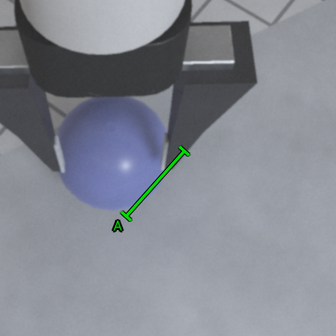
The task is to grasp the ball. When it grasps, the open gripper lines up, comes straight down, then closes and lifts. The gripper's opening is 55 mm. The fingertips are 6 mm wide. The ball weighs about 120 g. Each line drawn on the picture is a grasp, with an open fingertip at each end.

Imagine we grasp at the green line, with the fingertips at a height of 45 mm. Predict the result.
It slips out as the fingers close.
